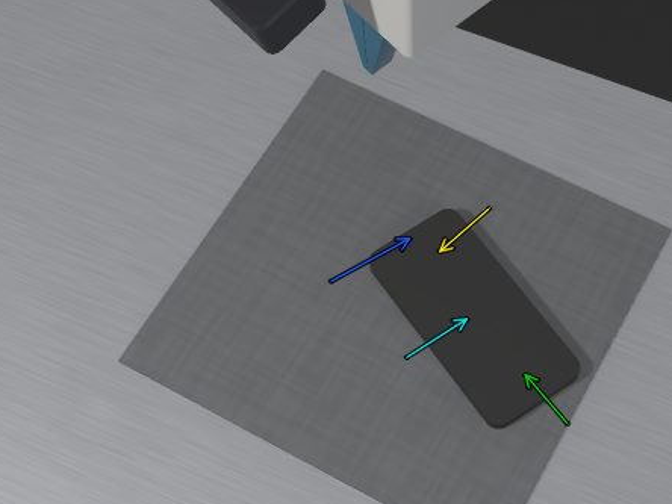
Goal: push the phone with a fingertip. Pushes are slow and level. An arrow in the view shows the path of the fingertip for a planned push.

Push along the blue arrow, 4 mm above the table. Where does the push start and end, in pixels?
From [330, 281] to [409, 238]

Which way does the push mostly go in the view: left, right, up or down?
right

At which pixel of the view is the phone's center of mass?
[472, 315]

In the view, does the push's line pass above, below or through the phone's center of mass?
Above it

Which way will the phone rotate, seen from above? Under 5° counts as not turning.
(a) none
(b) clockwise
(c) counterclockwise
b
